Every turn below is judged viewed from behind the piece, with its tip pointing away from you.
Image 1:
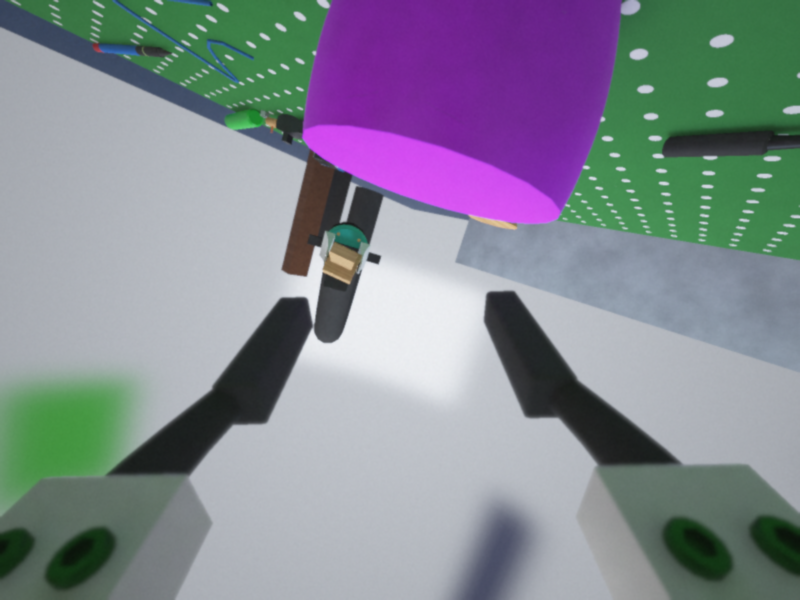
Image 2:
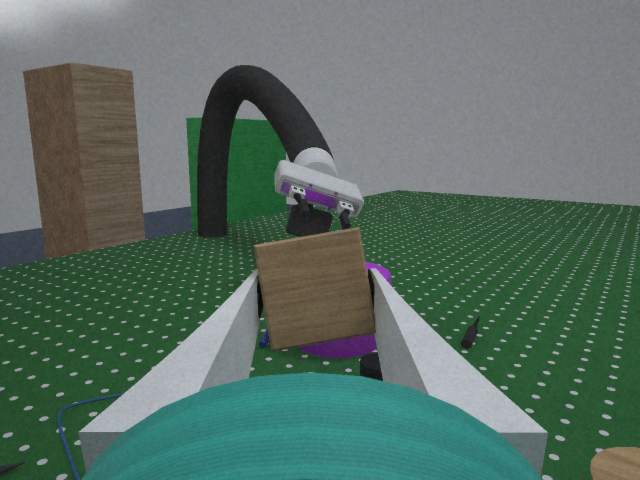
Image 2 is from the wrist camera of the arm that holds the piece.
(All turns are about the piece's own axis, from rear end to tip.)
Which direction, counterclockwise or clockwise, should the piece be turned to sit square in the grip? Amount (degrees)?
10 deg clockwise
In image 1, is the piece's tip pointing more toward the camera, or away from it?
Toward
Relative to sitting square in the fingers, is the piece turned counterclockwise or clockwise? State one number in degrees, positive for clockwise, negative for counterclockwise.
-10
